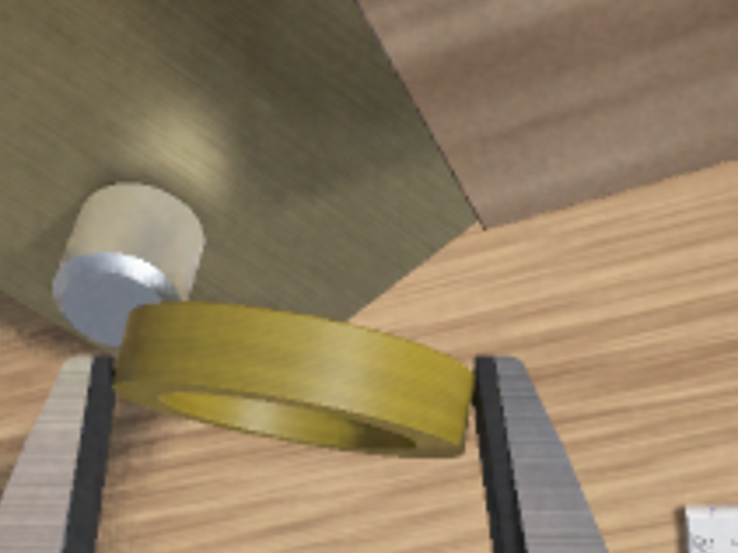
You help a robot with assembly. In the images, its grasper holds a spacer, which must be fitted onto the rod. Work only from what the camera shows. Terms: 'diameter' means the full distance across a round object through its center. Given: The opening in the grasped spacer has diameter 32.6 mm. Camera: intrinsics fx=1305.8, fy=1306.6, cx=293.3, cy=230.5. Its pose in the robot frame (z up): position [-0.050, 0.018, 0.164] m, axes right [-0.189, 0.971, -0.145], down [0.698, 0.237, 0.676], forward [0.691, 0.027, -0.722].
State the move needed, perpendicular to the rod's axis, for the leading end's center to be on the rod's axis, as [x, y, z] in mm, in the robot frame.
[28.7, -27.2, 0.0]

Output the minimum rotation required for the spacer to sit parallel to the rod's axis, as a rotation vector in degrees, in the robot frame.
[3, -31, 0]

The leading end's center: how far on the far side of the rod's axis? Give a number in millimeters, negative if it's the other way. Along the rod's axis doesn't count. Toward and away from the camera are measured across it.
-29.6

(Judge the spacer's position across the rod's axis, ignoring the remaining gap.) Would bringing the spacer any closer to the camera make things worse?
Yes

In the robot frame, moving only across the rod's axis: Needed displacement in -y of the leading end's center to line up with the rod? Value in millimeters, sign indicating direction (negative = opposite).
27.2

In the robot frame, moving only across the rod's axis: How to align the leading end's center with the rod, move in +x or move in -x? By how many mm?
28.7 mm +x

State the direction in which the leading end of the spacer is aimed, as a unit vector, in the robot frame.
[-0.52, -0.04, -0.85]

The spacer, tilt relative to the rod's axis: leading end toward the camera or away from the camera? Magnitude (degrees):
31° toward

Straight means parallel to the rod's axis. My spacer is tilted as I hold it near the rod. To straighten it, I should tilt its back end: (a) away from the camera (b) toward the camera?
b
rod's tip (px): (114,310)
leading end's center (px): (300,348)
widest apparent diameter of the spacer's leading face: 352 px
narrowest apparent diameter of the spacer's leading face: 62 px
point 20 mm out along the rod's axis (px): (80,411)
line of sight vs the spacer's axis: 80°
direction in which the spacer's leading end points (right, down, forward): [0.18, -0.95, 0.26]
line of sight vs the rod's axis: 49°
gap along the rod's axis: 23.9 mm
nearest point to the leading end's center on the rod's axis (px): (73,433)
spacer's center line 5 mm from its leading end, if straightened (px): (294,378)
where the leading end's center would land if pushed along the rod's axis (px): (324,221)
